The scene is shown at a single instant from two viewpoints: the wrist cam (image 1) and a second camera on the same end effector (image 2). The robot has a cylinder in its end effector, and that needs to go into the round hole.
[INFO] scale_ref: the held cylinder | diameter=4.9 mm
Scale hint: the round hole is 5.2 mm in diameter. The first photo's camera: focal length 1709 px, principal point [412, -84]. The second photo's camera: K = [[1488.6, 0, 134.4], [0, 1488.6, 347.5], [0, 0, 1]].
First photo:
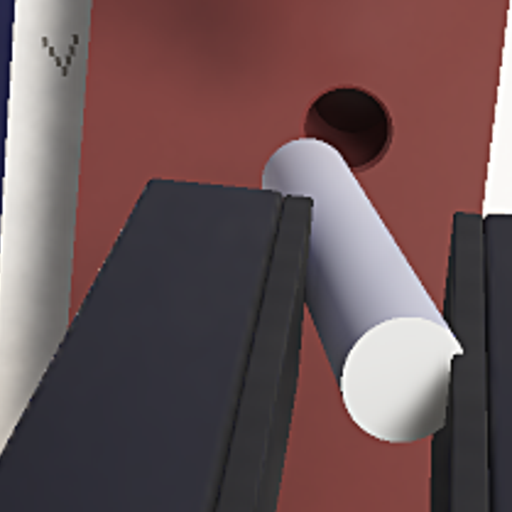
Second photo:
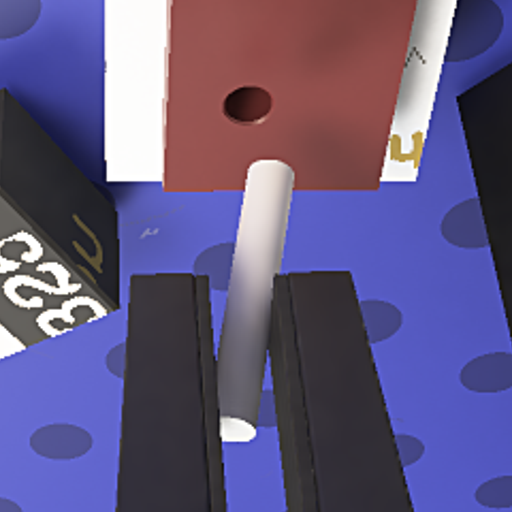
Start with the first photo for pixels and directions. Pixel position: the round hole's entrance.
[346, 130]
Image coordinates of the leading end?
[305, 182]
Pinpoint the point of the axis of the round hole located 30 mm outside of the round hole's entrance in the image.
[307, 356]
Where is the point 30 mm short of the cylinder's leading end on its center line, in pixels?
[400, 371]
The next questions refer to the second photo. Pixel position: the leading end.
[271, 174]
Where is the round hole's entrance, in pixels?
[248, 106]
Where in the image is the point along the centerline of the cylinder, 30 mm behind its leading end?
[231, 421]
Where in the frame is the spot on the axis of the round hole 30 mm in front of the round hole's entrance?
[269, 315]
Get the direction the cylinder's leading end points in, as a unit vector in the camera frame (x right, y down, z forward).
[0.17, -0.85, 0.50]
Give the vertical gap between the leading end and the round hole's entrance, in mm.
10.2 mm
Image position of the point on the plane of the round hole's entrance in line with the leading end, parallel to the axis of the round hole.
[264, 108]
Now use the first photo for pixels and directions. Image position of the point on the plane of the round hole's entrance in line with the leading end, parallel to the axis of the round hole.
[318, 121]
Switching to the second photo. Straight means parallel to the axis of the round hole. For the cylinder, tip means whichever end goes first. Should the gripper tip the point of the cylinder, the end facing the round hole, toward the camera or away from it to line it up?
Away from it
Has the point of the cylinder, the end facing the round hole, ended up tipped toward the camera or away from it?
Toward the camera
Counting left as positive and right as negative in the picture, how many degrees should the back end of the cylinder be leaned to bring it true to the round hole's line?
-12°
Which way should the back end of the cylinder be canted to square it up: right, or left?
It should be canted right.
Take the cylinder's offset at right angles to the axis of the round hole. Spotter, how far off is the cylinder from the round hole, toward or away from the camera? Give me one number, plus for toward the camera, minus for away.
-0.6 mm
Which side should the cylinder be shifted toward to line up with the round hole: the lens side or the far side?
the lens side
